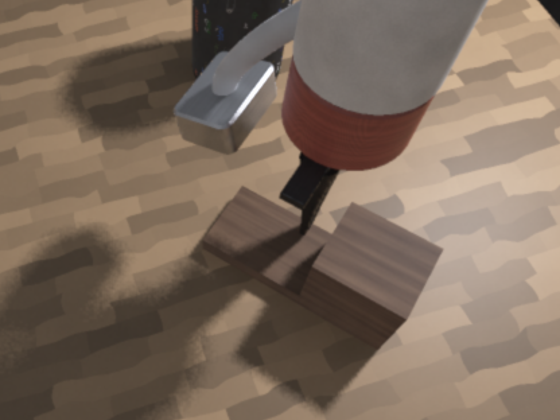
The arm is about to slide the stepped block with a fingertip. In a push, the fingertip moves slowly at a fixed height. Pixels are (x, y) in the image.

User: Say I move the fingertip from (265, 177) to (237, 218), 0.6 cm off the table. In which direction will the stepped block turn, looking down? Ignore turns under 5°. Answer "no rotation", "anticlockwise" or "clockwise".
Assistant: anticlockwise
